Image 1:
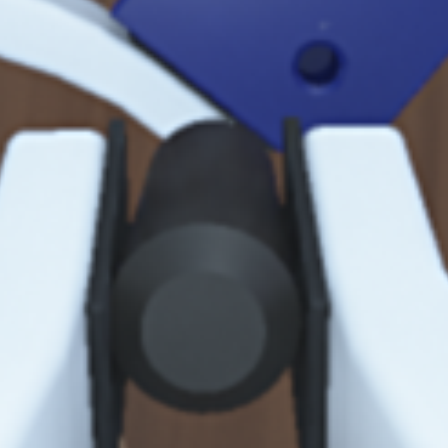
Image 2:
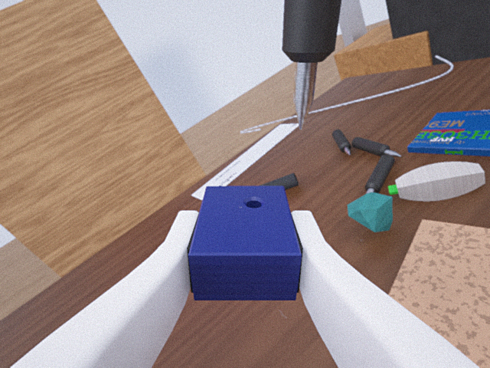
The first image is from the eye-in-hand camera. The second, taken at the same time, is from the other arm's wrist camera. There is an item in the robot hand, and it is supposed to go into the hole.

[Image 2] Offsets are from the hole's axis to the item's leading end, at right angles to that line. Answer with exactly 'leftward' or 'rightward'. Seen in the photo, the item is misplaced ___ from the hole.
rightward
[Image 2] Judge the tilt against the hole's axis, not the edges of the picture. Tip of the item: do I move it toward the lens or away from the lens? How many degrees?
Toward the lens, 3°
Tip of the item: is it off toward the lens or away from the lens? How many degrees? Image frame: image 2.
Away from the lens, 3°
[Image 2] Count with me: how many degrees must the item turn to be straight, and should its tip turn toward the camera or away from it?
3 degrees, toward the camera.
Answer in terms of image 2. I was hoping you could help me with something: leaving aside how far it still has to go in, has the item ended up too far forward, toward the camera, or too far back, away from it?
forward
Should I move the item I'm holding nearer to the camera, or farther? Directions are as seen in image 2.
I should move it farther.
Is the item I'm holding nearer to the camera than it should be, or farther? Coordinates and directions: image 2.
It's nearer than it should be.
